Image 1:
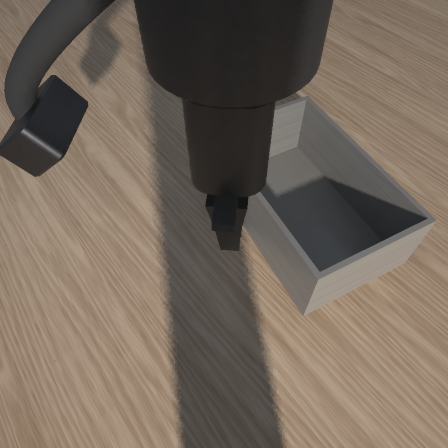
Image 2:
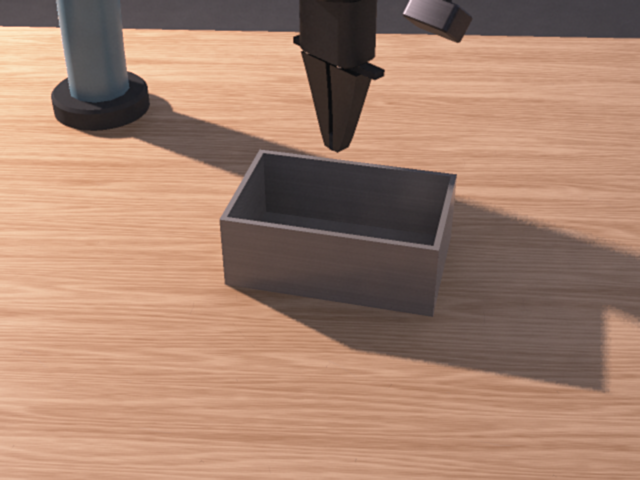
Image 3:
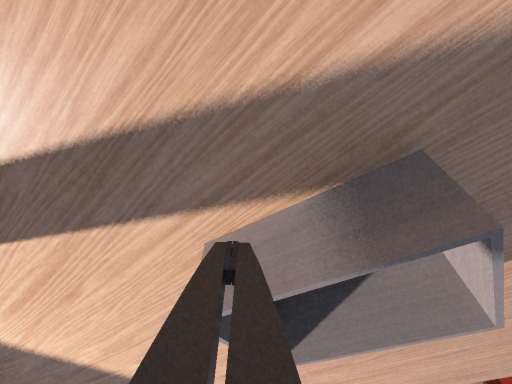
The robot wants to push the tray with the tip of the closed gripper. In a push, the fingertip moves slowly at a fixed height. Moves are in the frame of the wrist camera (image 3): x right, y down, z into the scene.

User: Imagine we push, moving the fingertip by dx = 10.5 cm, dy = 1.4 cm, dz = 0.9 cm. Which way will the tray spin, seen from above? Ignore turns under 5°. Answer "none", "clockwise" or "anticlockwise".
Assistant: clockwise
